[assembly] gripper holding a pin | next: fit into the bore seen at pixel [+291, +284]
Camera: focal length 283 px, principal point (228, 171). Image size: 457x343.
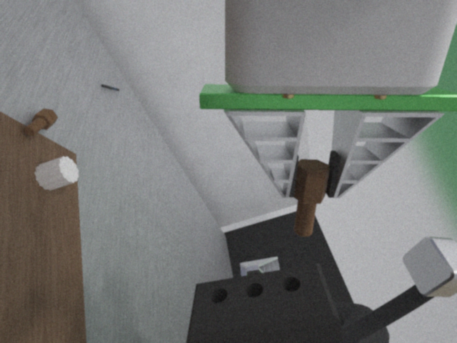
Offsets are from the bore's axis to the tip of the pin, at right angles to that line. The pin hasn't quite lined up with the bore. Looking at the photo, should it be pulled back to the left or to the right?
It should be pulled back to the left.
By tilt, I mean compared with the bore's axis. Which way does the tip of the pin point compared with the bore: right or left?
Left
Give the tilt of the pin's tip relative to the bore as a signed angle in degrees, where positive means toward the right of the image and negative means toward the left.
-15°
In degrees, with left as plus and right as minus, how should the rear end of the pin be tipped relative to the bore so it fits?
+15°
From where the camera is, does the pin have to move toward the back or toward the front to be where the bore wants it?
front
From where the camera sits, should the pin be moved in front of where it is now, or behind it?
in front
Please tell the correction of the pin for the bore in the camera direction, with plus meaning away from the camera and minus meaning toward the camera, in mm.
-7 mm
